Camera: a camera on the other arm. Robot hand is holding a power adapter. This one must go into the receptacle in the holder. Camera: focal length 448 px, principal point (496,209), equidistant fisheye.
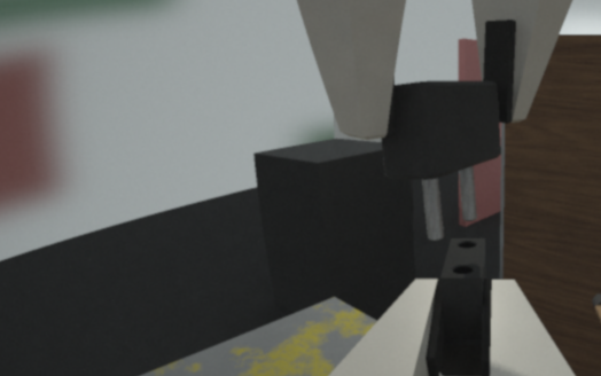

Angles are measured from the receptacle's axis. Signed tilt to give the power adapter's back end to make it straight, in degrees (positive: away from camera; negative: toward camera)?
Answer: -2.9°
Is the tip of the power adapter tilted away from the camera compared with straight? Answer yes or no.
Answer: no
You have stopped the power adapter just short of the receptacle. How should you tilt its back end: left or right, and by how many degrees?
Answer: Right, 3.4°
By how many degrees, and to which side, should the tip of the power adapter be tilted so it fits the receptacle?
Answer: 3.4° to the left
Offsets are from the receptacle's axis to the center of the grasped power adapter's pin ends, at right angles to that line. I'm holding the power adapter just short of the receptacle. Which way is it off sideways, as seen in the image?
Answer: Left.
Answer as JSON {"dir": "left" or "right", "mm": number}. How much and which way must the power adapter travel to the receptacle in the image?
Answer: {"dir": "right", "mm": 3.0}
